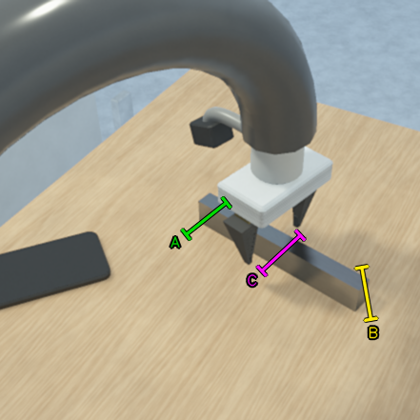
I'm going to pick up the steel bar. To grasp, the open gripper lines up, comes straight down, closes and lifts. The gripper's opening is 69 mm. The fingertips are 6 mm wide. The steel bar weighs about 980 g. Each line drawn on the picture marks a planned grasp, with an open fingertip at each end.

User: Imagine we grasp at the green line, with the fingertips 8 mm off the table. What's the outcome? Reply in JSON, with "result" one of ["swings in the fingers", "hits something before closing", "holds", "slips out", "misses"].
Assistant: {"result": "swings in the fingers"}
